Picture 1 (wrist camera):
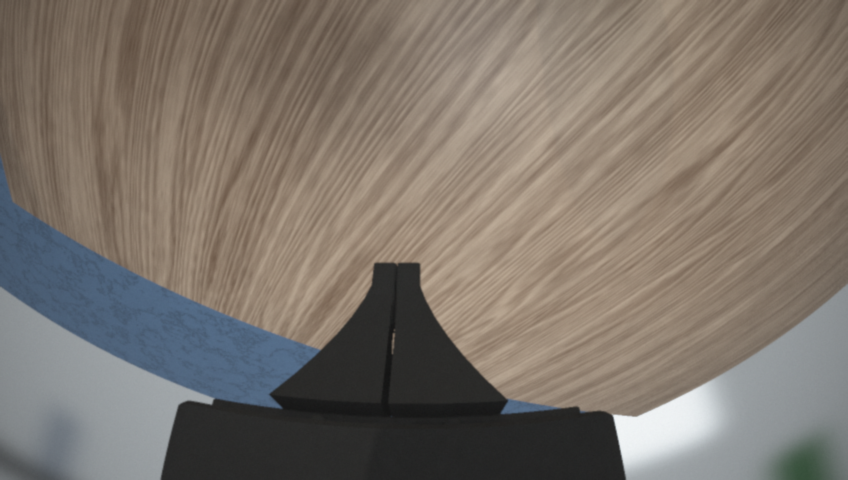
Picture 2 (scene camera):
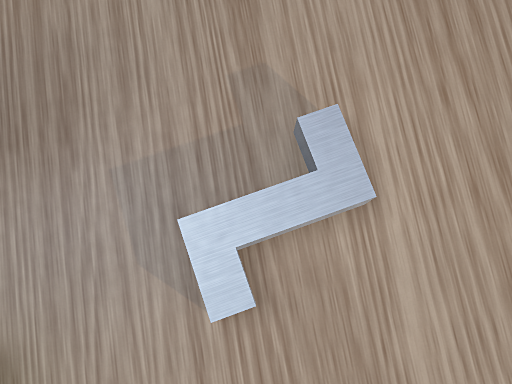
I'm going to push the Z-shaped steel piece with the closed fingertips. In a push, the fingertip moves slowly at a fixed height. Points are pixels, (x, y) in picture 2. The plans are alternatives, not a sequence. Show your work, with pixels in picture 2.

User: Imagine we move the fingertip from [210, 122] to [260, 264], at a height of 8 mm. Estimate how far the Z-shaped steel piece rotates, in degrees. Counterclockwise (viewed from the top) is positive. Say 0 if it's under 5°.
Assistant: Center of mass: [276, 211]
Looking along the push, its line passes 14 mm right of the center of mass.
Pushing on the right turns it counterclockwise.
Answer: 32

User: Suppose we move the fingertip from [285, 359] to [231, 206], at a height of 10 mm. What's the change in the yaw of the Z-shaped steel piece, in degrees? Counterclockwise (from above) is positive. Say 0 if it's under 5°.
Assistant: Center of mass: [276, 211]
Looking along the push, its line passes 18 mm left of the center of mass.
Pushing on the left turns it clockwise.
Answer: -33

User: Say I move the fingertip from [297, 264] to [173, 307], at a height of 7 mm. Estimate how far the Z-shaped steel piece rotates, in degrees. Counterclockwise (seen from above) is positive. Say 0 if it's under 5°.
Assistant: Center of mass: [276, 211]
Looking along the push, its line passes 25 mm left of the center of mass.
Pushing on the left turns it clockwise.
Answer: -29
